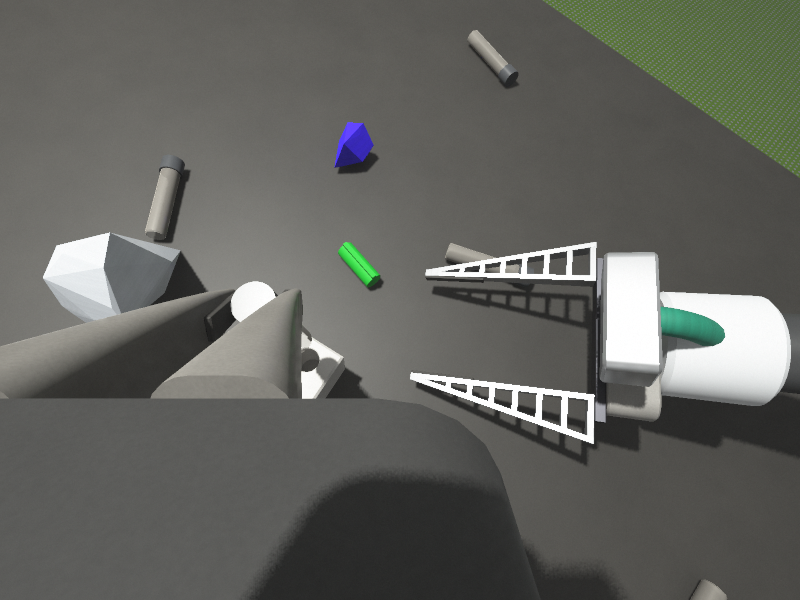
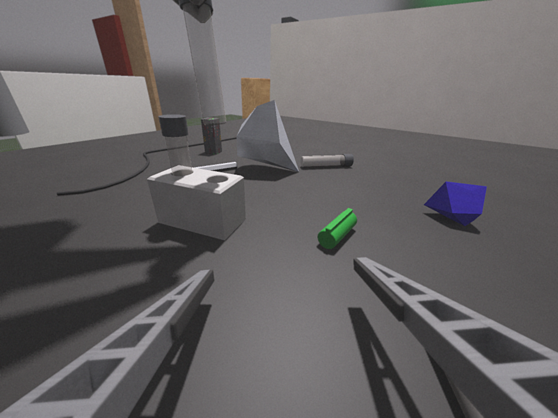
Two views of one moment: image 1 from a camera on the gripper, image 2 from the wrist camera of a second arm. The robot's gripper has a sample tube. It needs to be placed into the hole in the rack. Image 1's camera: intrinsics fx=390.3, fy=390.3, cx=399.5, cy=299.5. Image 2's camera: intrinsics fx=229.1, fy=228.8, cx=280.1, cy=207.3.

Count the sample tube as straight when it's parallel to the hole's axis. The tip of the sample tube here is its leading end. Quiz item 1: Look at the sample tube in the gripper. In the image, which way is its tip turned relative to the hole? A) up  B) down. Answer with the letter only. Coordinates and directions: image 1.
A

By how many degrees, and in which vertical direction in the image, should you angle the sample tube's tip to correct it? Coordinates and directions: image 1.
4° down

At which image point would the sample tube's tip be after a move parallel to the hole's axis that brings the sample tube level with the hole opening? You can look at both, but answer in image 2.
(220, 178)

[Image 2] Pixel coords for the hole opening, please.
(217, 178)

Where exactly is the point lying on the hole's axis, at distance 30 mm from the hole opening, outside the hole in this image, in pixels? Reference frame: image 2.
(212, 133)

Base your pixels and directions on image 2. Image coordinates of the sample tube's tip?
(215, 124)

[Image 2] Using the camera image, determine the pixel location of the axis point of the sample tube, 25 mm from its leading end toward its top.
(207, 77)

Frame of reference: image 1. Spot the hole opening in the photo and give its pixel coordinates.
(307, 359)

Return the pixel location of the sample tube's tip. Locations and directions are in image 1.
(299, 340)

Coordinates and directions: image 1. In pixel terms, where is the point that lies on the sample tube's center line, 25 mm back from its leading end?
(286, 329)

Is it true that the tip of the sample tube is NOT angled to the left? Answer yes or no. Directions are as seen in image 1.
yes

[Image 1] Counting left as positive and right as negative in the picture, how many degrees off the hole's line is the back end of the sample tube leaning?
6°

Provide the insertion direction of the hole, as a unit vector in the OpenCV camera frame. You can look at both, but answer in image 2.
[-0.03, 0.88, 0.48]

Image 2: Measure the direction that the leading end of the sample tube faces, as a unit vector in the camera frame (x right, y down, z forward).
[0.06, 0.92, 0.40]

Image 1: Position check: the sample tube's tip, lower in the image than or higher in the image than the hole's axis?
Higher

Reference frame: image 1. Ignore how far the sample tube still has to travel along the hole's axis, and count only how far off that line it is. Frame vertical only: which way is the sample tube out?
Toward the top

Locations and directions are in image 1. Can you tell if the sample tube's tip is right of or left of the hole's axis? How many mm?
0.2 mm left

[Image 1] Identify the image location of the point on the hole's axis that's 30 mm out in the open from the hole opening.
(300, 347)

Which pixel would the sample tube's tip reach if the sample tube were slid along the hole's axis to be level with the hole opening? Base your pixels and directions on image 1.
(307, 356)
